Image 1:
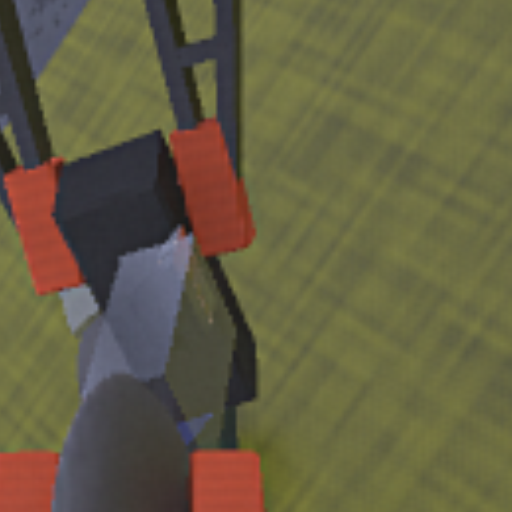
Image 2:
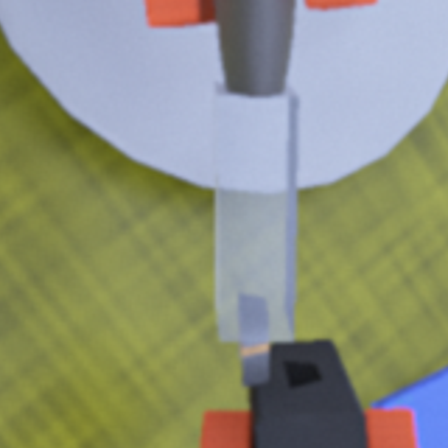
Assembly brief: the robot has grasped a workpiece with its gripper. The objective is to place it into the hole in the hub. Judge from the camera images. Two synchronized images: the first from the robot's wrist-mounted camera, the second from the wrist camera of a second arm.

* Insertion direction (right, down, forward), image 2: [0.04, 0.93, 0.37]
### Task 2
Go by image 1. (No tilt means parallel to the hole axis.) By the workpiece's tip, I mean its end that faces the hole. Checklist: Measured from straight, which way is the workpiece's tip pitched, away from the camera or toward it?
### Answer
The tip is pitched 2° away from the camera.
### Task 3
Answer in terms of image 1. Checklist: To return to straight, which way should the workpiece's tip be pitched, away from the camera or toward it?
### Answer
The tip should be pitched 2° toward the camera.
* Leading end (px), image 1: [185, 265]
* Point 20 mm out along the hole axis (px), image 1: [149, 397]
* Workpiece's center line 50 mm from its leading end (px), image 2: [255, 25]
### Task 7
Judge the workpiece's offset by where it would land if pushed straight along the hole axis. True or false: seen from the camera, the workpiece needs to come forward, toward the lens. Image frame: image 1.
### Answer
False
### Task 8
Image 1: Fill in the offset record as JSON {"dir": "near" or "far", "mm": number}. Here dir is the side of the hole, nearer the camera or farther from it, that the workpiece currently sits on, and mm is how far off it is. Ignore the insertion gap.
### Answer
{"dir": "near", "mm": 11}
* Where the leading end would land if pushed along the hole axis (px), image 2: [254, 393]
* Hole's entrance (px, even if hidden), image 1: [155, 317]
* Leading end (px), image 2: [253, 372]
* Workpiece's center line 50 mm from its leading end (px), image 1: [138, 479]
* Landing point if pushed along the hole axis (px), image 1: [186, 253]
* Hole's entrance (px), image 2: [302, 373]
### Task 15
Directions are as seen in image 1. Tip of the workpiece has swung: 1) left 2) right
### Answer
2
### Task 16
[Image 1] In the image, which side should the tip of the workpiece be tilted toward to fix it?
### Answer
Left
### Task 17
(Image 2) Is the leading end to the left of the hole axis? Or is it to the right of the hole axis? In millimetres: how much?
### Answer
Left, 8 mm
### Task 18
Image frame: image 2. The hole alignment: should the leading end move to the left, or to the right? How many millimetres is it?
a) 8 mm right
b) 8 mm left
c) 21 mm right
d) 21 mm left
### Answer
a
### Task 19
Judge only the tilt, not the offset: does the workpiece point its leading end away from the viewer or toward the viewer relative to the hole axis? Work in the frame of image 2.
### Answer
Away
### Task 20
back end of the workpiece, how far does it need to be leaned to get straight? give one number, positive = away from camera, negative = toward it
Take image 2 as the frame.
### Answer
+3°
